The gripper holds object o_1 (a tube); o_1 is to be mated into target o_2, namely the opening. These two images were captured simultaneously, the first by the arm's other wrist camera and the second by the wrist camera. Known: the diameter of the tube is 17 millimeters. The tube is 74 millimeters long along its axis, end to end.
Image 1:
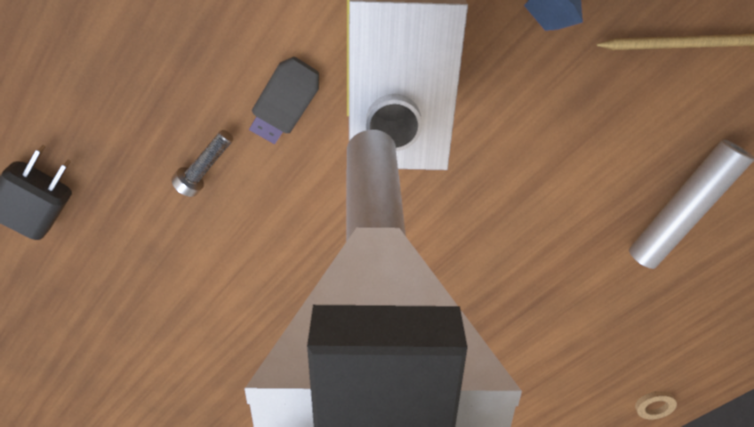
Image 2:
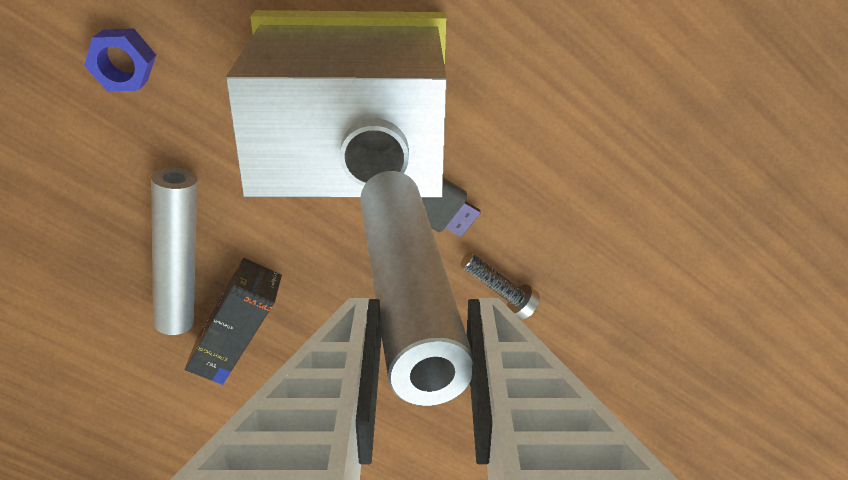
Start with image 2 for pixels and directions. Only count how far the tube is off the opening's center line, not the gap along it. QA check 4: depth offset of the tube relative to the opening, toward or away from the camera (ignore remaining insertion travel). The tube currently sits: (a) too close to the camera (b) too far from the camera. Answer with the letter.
b
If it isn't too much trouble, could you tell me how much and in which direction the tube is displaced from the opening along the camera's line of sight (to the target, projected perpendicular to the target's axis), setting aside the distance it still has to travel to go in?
8 mm away from the camera
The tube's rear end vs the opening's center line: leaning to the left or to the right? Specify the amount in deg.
7° right
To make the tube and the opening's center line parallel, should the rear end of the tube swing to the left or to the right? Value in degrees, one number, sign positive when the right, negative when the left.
-7
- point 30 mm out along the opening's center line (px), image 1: (397, 169)
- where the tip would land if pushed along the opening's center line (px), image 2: (390, 182)
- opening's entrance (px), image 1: (393, 126)
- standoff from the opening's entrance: 10 mm
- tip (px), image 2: (390, 198)
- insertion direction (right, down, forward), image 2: [-0.03, -0.54, 0.84]
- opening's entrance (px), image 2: (374, 157)
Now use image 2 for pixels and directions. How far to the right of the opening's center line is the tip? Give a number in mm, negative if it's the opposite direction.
5
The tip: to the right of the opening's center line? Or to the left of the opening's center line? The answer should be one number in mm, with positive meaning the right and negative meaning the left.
5
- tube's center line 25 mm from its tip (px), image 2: (401, 243)
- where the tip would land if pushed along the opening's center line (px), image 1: (371, 137)
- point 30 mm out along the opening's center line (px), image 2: (370, 210)
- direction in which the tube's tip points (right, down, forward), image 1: [-0.04, -0.67, 0.74]
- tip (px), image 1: (371, 150)
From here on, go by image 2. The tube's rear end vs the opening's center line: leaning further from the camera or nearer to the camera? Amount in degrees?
3° nearer
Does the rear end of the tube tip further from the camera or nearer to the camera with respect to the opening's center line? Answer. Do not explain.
nearer
